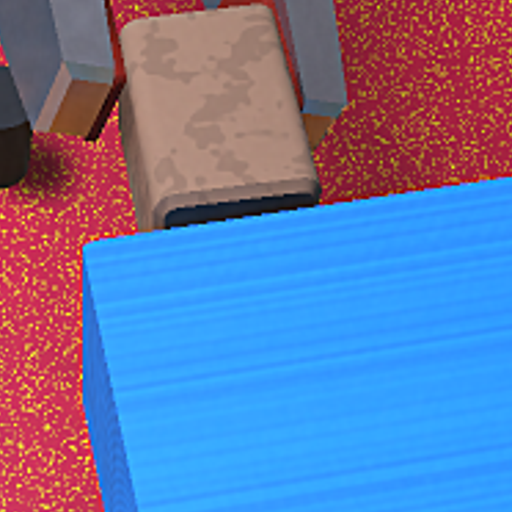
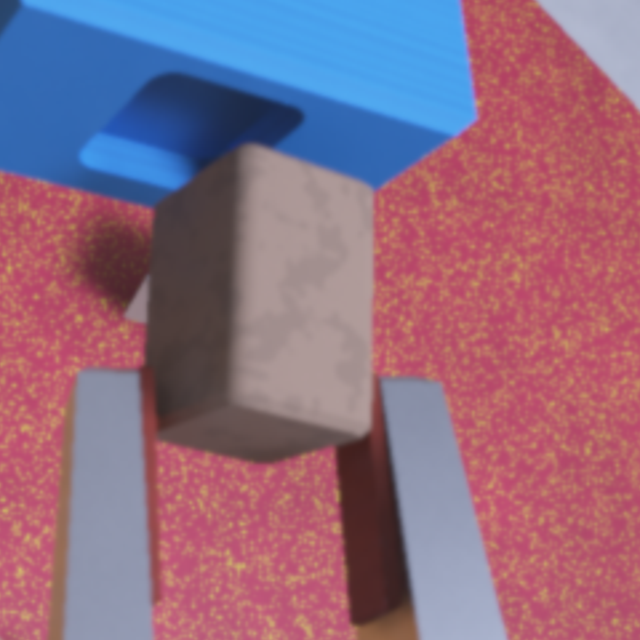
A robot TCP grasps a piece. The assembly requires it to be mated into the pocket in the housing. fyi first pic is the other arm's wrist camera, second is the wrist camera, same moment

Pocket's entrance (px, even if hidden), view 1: [323, 274]
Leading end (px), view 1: [234, 253]
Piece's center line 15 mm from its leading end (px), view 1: [208, 139]
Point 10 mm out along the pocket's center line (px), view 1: [299, 190]
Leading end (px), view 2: [260, 193]
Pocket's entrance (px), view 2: [189, 138]
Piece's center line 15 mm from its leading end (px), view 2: [254, 338]
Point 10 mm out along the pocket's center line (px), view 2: [193, 231]
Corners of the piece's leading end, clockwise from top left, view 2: [157, 201], [245, 140], [370, 184], [273, 238]
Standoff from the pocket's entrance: 4.0 mm
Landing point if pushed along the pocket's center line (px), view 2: [257, 157]
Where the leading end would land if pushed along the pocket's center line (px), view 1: [242, 287]

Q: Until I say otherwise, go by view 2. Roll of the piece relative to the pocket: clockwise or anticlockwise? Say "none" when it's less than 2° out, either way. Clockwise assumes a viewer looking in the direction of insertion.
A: none

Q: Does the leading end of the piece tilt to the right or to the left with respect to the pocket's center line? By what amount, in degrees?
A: 5.6° right

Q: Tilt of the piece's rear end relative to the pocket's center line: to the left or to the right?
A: Left

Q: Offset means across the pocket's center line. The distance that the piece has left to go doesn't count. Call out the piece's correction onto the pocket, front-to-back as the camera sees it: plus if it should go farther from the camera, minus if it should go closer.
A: -4.9 mm

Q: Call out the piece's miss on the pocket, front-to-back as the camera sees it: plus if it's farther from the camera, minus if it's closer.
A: +4.9 mm

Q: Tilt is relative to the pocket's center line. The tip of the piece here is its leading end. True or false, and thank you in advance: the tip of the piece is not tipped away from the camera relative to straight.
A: True

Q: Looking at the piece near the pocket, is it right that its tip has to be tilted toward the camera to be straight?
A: No

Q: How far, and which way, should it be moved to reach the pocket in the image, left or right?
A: 6.3 mm left

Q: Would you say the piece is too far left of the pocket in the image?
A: No

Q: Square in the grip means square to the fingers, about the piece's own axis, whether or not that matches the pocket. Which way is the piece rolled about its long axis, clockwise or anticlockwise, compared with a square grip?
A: Clockwise
